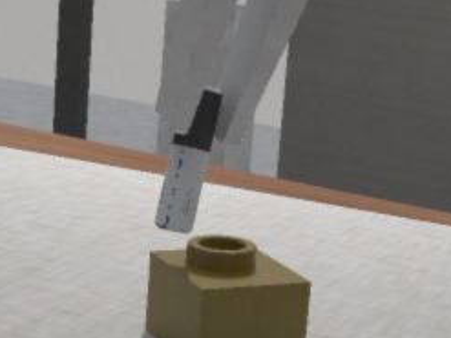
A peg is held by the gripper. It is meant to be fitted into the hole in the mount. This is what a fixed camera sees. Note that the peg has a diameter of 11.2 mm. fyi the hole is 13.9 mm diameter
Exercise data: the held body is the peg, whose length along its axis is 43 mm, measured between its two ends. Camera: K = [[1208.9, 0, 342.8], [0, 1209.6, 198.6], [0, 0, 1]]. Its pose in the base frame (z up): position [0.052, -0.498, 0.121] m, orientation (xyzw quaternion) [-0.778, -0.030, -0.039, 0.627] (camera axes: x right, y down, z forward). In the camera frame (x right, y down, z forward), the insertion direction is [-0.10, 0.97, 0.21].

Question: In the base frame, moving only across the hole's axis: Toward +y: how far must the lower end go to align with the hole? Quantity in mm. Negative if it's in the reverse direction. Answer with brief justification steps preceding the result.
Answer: Move to the right ≈ 14.6 mm, along [1.00, 0.10, 0.00]
Move away from the viewer ≈ 1.5 mm, along [-0.10, 1.00, 0.00]
y: 14.6 × 0.1 + 1.5 × 1.0 = 3.0 mm
So: 3.0
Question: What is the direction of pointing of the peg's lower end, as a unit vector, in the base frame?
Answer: [-0.12, -0.24, -0.96]
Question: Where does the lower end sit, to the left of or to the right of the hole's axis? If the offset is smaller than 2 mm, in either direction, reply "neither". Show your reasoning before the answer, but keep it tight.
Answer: Lower end at (172, 231), hole at (222, 243)
Gap along the axis ≈ 3.0 mm
Pushed straight in, it lands at (171, 241)
Its miss has a component of 50.8 px to the left
Scale that way ≈ 3.48 px/mm
Offset = 50.8 / 3.48 = 14.6 mm
So: left
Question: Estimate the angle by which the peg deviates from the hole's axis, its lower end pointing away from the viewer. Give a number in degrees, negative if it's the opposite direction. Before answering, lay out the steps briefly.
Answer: If it were straight, the peg would be seen about 76° from end-on
It's seen about 89° from end-on
Its back end leans 89 - 76 = 13° away from the viewer, so its lower end points toward the viewer
So: -13
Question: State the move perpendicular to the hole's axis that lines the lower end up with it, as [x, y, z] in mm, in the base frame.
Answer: [14.4, 2.9, 0.0]
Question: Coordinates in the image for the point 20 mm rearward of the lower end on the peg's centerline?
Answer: (187, 163)
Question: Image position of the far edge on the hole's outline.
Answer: (222, 237)
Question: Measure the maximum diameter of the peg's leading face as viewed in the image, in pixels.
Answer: 30
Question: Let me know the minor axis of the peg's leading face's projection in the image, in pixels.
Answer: 1
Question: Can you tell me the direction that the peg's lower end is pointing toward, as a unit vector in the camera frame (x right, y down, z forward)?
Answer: [-0.22, 0.98, -0.03]
